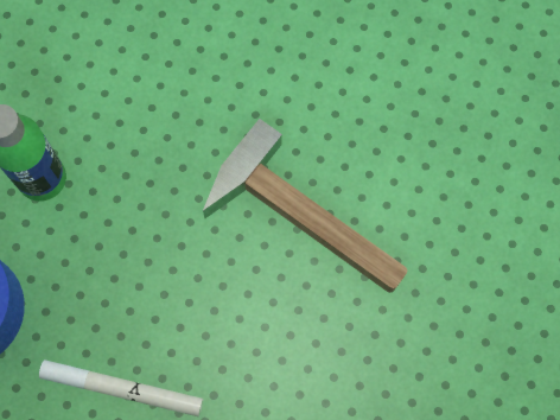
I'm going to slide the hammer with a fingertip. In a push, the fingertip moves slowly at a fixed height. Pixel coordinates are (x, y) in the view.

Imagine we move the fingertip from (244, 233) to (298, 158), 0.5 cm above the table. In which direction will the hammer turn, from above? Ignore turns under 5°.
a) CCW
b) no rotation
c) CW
a
